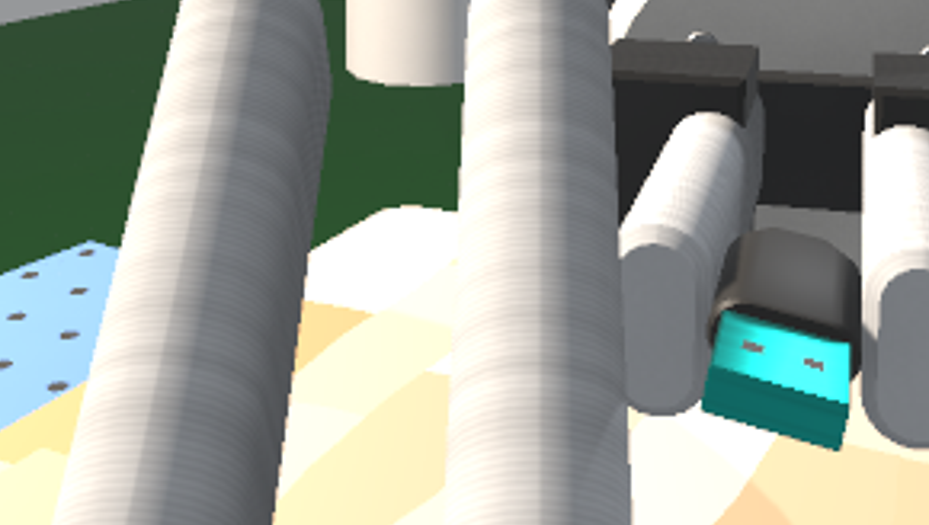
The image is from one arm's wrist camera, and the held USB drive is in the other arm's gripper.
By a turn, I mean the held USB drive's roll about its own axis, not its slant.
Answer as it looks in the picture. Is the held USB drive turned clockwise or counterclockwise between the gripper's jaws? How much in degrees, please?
Clockwise, 10 deg
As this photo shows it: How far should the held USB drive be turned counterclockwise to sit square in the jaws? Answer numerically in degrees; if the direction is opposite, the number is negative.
10
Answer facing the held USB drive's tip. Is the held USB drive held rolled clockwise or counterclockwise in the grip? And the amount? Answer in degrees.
Clockwise, 10 deg
